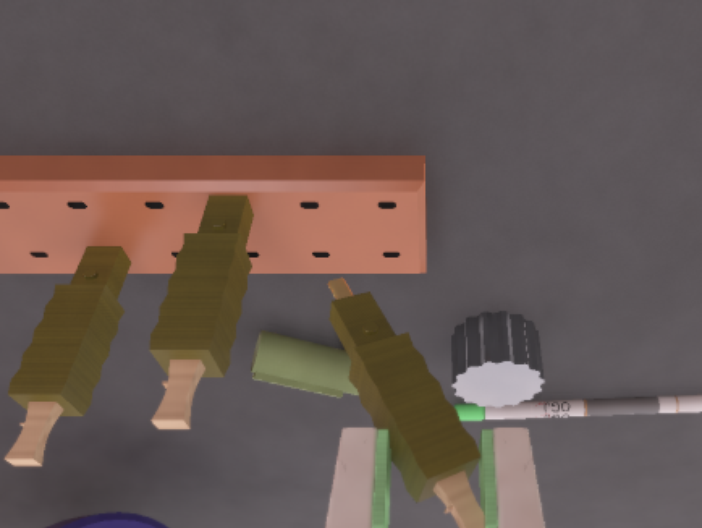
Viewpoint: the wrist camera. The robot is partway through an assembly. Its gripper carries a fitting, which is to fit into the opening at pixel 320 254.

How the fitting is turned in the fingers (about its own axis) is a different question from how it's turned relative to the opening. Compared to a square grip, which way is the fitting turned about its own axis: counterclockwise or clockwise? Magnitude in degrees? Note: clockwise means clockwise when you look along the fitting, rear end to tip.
Unclear from this view: somewhere between 27° clockwise and 9° counterclockwise. A closer look or another angle would help.
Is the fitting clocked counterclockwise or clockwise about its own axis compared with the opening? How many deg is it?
Hard to tell from this view: probably between 37° clockwise and 1° clockwise. I'd look again from closer, or from another side.
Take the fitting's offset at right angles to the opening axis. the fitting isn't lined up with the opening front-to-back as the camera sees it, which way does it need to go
back, away from the camera
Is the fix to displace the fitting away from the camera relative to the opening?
Yes
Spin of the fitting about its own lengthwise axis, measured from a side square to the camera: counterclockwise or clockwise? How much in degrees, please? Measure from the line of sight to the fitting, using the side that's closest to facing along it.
Unclear from this view: probably between 29° clockwise and 8° counterclockwise. I'd look again from closer, or from another side.
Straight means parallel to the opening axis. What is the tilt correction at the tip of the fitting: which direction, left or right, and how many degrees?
Right, 28°
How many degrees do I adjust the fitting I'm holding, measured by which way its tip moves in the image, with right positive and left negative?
28°
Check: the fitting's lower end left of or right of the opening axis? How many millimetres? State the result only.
Right, 4.7 mm
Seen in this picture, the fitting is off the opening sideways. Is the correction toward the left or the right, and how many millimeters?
Toward the left, 4.7 mm
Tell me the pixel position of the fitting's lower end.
(335, 281)
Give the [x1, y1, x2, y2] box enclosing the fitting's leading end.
[327, 277, 344, 285]
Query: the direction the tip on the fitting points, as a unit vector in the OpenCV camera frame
[-0.47, -0.74, 0.47]
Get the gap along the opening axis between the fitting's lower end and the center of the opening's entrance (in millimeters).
22.4 mm
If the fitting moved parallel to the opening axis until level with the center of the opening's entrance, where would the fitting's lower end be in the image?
(343, 216)
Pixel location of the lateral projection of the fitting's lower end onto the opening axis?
(311, 317)
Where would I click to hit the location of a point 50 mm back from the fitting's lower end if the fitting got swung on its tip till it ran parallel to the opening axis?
(311, 477)
